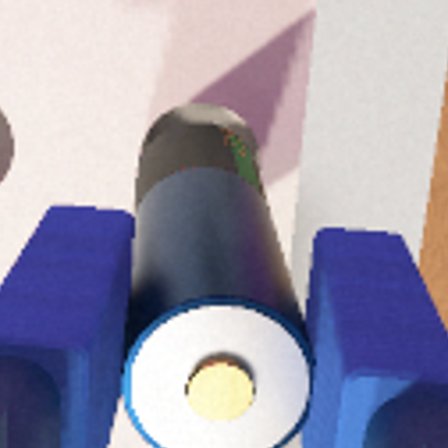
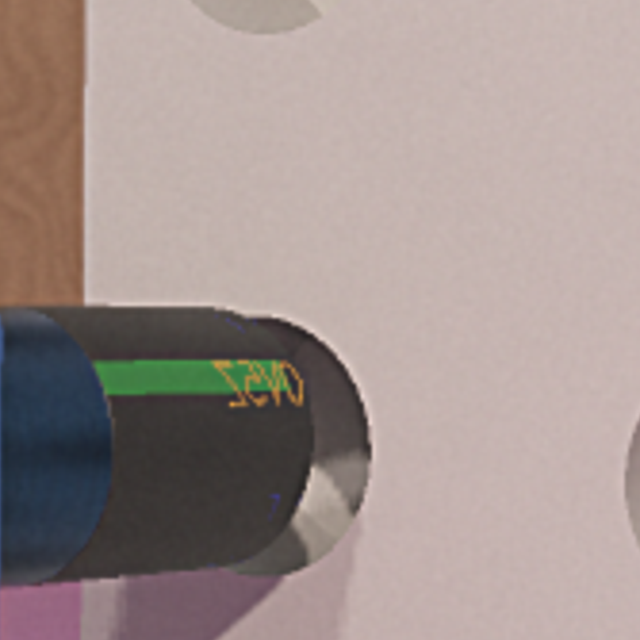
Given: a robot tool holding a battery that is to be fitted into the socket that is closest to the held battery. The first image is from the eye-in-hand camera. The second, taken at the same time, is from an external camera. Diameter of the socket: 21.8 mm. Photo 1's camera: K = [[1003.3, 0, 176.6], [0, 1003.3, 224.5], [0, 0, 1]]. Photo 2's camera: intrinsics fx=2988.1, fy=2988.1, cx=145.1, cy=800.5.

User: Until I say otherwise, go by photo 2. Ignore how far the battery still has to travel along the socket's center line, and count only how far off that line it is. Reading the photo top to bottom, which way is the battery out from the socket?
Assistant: Toward the top

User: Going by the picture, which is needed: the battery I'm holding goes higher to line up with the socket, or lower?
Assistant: lower

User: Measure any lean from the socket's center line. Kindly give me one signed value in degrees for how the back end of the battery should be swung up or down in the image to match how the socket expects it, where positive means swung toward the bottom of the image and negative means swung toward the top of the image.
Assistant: +3°

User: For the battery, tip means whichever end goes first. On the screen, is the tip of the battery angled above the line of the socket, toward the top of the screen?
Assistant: No

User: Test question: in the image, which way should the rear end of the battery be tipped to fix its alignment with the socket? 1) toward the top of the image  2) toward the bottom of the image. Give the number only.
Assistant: 2

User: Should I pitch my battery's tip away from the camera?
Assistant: Yes.

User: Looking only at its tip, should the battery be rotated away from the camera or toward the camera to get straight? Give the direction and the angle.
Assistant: Away from the camera, 4°
